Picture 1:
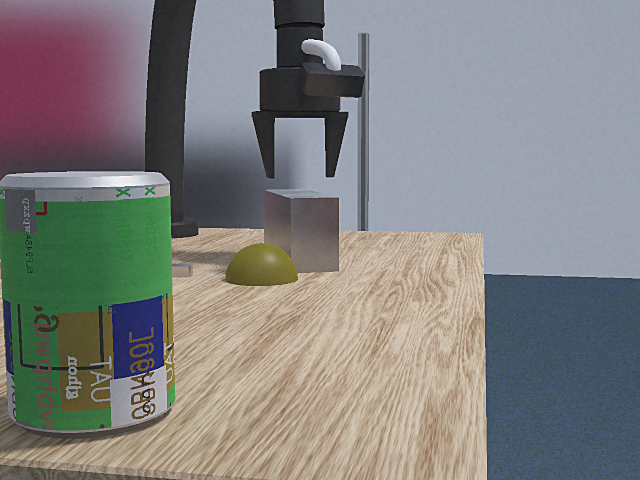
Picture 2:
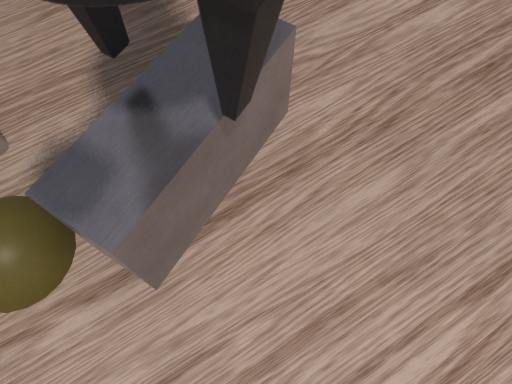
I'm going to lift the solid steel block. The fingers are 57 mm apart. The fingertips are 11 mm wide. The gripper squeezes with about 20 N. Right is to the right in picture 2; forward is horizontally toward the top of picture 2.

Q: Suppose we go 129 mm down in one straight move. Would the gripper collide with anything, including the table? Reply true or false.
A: true
